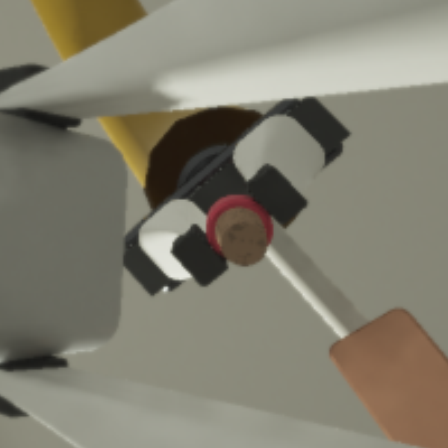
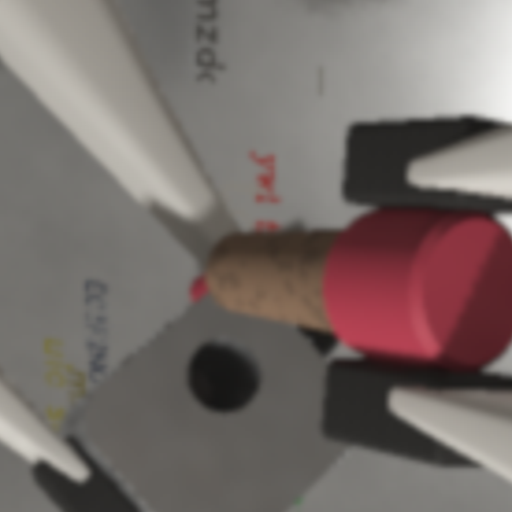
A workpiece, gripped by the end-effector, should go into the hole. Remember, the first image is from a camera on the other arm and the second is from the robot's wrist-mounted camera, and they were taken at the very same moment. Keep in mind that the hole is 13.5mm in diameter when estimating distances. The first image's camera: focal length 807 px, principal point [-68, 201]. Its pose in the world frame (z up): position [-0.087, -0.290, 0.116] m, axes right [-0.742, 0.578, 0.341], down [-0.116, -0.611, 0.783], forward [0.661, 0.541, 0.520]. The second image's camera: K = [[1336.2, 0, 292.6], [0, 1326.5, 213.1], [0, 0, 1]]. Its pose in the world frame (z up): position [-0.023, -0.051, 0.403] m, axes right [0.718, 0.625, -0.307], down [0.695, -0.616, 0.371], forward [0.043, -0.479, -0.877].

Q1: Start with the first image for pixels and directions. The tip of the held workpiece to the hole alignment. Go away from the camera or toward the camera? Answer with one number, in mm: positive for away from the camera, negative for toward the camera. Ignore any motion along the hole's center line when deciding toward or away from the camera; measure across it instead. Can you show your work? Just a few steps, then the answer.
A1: The first image: tip at [244, 244], hole at [65, 218]
The second image: tip at [239, 271], hole at [224, 375]
Let g be the gap along the axis, d the offset away from the first image's camera, and s the offset downward in the first image
s ≈ 2.1 mm
In the first image it looks 43.3 mm out along the axis: 0.53 g - 0.85 d + 0.01 s = 43.3
In the second image it looks -11.9 mm across the axis (down is positive): 0.94 d + 0.34 s = -11.9
Solving: g = 60.1 mm, d = -13.4 mm
=> 13.4

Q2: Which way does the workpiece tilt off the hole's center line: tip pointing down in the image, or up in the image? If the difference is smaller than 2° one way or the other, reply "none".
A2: down

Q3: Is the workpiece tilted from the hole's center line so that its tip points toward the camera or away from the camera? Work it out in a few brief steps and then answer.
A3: Tip at [244, 244]
30 mm back along its center line: [239, 229]
If it were straight, that would be at [284, 247]
The difference has a component of 43.6 px away from the camera
At about 3.71 px/mm, that's 43.6 / 3.71 = 11.8 mm
Its back end leans asin(11.8 / 30) = 23° that way, so its tip points toward the camera
=> toward

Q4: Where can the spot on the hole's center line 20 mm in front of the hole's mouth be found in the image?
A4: [114, 223]

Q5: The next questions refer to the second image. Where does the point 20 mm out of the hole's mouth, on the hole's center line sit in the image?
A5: [250, 363]

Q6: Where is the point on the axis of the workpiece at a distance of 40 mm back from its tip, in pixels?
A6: [443, 288]

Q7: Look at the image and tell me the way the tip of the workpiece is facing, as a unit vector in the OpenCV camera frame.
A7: [-0.59, -0.01, 0.81]

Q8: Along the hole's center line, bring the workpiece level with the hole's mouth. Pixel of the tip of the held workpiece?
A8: [163, 328]

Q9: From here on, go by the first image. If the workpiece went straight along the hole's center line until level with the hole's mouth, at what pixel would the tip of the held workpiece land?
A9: [125, 234]

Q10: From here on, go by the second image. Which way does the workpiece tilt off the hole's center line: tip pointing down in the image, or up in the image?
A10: up

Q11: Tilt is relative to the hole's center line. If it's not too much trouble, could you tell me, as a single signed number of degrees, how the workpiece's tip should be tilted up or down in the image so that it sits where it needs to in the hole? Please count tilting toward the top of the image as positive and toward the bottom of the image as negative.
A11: -11°
